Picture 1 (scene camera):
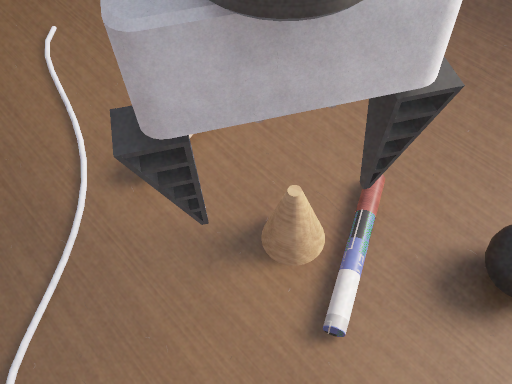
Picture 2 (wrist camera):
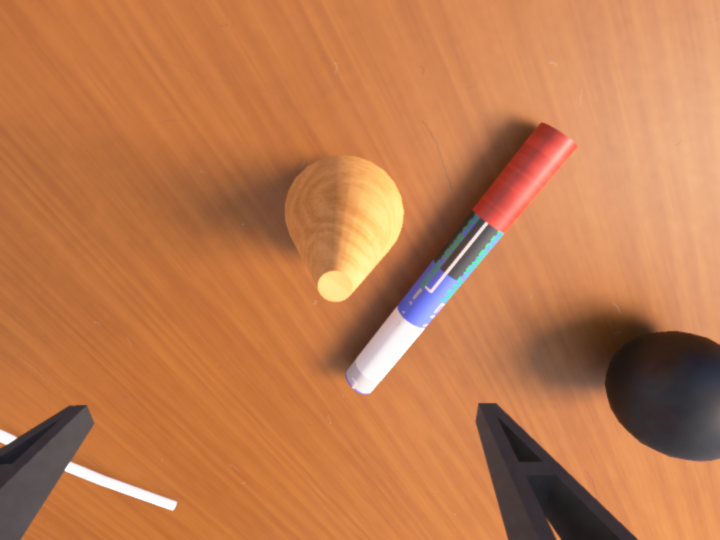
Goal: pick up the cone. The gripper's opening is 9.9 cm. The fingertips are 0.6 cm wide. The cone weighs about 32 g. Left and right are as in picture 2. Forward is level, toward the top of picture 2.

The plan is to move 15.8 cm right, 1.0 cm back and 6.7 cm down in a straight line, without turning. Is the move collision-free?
Yes.
